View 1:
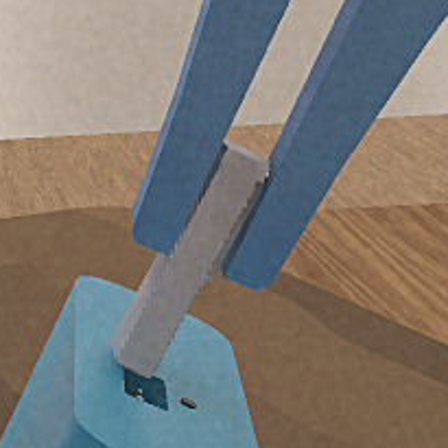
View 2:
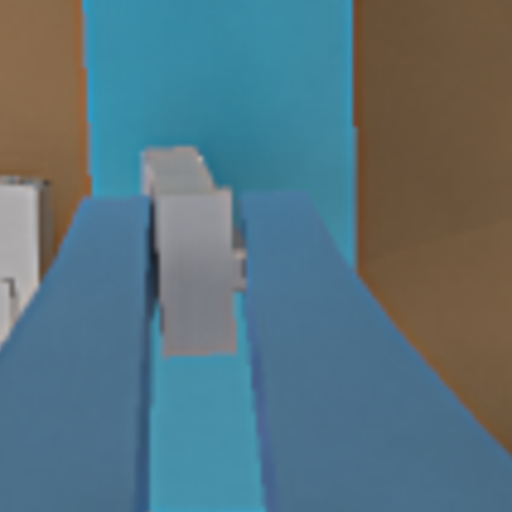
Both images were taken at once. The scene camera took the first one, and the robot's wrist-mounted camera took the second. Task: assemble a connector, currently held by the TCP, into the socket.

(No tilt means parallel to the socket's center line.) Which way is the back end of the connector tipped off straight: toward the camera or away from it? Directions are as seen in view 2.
The back end is tipped toward the camera.

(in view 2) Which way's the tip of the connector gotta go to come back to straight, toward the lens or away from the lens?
Toward

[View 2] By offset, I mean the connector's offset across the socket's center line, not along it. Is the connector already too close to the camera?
Yes

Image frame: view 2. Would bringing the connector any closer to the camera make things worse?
Yes

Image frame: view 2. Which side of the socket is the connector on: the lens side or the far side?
the lens side

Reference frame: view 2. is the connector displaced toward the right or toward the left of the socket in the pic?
toward the left

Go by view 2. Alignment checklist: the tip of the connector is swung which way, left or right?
left
